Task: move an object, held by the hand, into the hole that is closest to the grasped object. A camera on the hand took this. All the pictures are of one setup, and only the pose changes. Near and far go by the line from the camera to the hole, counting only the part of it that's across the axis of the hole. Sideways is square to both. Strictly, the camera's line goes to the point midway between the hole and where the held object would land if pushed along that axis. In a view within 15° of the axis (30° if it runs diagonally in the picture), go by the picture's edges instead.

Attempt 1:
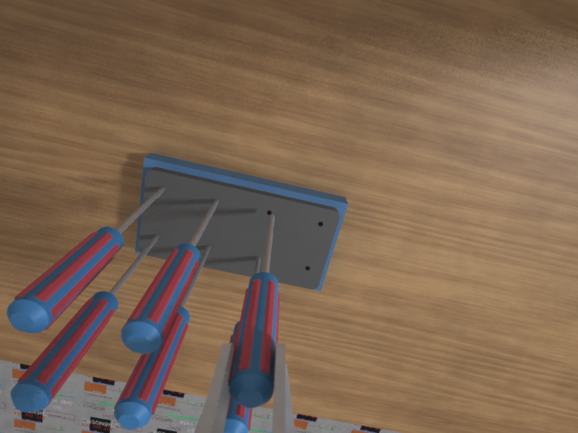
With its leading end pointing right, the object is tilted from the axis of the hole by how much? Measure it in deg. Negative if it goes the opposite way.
0
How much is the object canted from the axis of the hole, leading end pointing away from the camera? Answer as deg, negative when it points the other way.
0
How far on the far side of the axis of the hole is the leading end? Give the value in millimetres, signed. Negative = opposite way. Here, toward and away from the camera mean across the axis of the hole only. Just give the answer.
-2.4

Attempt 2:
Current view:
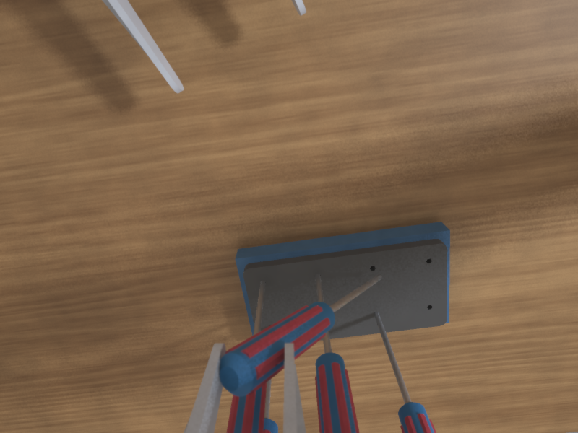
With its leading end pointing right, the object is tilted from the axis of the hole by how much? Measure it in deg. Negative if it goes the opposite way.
21
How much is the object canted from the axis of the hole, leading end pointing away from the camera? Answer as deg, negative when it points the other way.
28
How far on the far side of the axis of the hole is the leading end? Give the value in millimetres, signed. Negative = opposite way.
1.2

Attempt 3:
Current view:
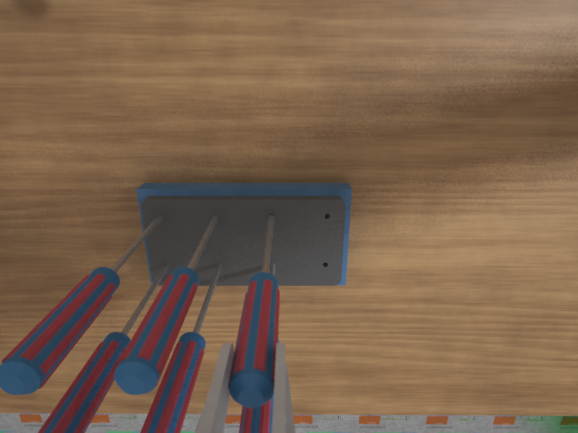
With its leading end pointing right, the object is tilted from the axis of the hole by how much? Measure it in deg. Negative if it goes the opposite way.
0
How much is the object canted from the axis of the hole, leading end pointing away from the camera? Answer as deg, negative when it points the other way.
0
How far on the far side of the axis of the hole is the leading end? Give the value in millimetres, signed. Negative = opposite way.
0.0

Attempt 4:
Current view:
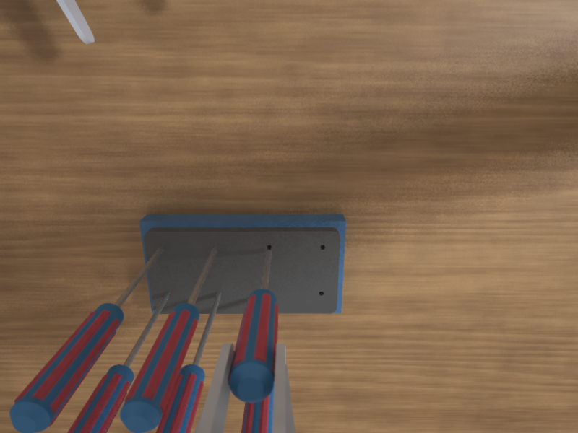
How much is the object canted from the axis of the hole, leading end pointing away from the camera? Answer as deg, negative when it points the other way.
9
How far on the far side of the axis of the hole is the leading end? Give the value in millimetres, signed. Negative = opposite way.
1.4

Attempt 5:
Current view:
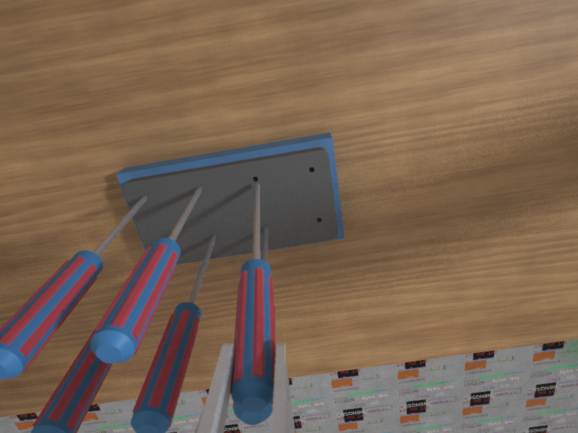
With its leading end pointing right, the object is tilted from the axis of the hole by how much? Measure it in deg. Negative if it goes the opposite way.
-4
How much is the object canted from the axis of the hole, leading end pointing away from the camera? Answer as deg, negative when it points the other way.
-6
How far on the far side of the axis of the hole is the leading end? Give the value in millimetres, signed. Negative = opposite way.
2.1

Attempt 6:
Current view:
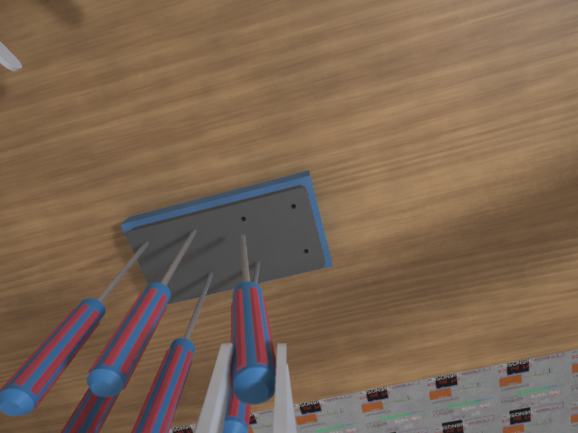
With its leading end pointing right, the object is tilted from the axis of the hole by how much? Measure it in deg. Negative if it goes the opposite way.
-6
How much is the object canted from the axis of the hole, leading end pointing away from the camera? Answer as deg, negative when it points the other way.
8
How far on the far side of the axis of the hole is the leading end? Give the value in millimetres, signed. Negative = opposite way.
4.7

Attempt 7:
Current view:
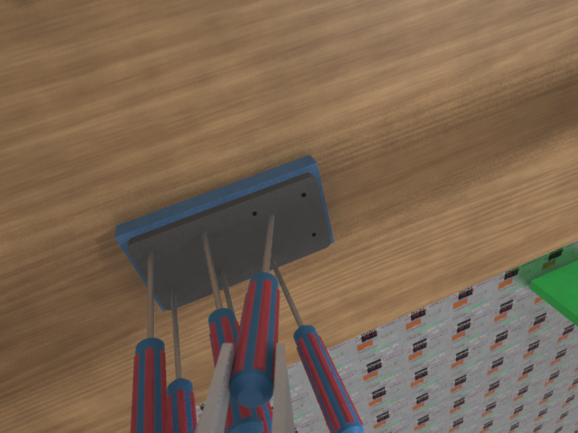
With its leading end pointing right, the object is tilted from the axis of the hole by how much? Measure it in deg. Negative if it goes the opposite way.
13
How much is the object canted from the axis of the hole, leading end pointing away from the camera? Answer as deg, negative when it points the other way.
16
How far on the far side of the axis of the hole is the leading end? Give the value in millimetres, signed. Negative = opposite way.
0.0

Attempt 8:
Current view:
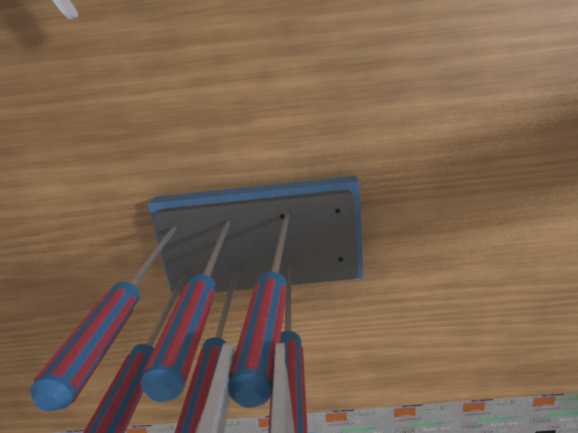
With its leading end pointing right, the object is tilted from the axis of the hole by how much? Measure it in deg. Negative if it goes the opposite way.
4
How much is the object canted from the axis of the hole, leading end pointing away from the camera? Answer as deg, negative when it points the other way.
-1
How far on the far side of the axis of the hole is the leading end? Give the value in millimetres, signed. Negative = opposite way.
-1.9
